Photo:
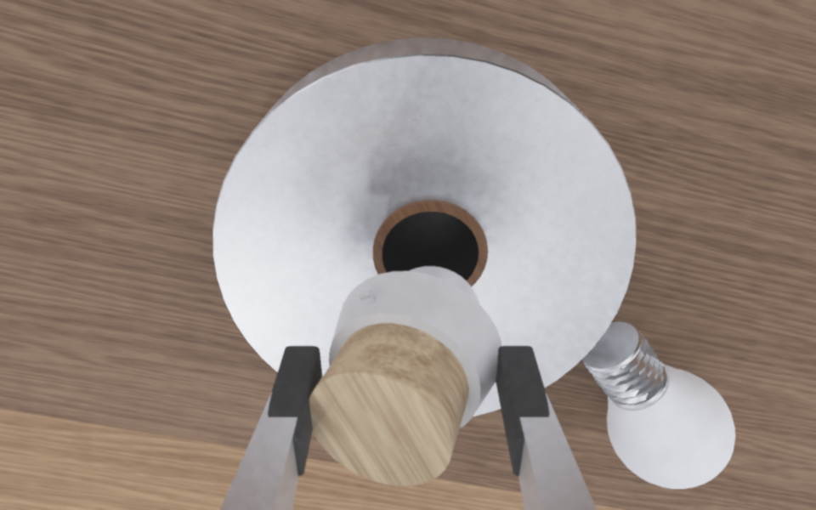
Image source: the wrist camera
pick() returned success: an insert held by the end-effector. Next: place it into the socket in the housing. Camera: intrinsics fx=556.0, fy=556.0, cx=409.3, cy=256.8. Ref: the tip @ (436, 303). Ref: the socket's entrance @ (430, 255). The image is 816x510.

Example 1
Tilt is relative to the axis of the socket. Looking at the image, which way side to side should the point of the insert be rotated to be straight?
Left
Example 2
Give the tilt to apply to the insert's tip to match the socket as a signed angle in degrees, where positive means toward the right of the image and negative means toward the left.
-16.9°
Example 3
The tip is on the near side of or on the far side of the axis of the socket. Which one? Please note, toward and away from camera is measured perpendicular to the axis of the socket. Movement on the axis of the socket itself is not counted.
far side
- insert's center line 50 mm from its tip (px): (387, 410)
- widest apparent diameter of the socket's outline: 97 px
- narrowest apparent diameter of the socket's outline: 84 px
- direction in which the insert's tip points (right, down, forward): [0.29, -0.48, 0.83]
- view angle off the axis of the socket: 29.9 degrees
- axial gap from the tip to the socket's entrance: 1.50 cm
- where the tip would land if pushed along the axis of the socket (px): (434, 279)
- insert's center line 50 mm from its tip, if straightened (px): (444, 416)
